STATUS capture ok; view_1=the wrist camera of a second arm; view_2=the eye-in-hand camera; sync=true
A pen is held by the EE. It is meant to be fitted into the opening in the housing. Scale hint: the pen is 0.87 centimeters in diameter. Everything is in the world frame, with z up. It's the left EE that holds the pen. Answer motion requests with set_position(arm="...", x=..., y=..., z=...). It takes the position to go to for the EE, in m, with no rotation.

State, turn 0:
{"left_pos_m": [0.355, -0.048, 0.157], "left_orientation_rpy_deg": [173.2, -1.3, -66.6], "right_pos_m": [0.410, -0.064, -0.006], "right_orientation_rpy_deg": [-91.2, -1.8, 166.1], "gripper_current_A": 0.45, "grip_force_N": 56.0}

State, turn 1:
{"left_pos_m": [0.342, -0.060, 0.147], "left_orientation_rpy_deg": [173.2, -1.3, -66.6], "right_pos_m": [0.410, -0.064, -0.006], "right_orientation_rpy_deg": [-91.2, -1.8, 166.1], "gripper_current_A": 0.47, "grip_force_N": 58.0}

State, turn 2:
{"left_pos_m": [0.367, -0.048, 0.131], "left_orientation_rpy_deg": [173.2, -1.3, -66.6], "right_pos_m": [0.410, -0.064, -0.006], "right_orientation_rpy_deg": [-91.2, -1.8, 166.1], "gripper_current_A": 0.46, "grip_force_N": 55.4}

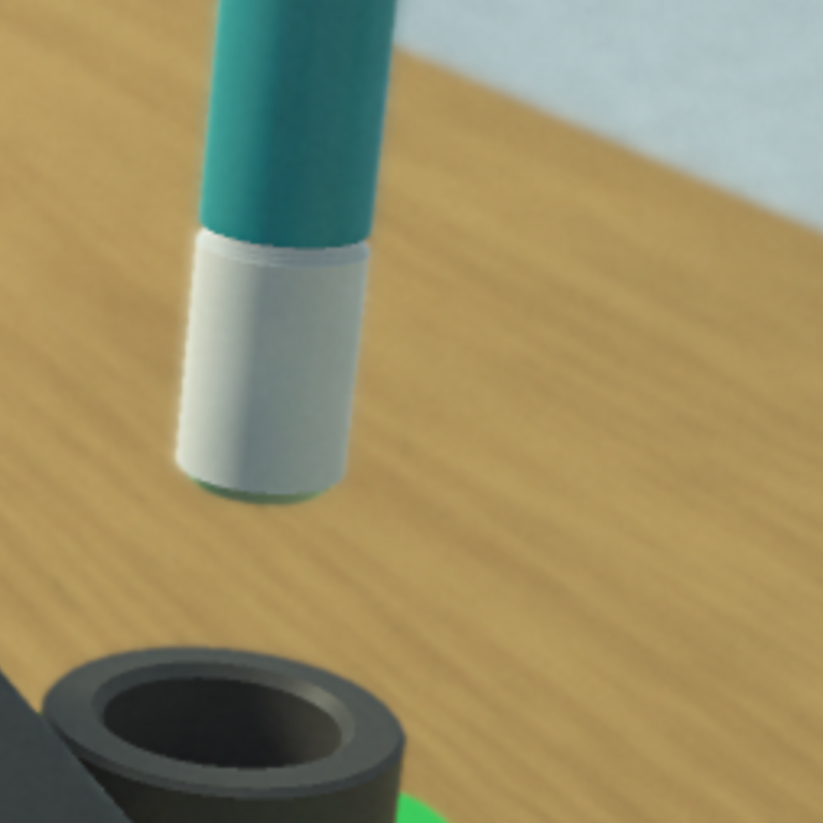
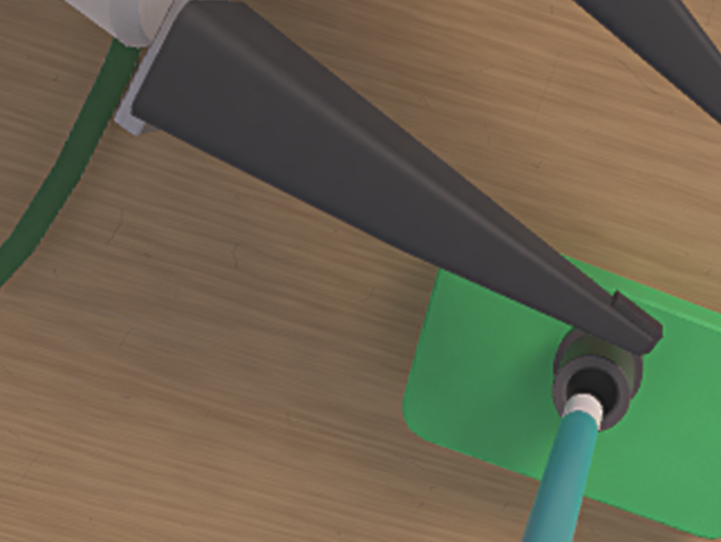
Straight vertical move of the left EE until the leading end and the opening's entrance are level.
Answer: set_position(arm="left", x=0.367, y=-0.048, z=0.118)

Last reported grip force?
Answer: 55.4 N

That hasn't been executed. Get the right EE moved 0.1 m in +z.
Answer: set_position(arm="right", x=0.410, y=-0.064, z=0.094)
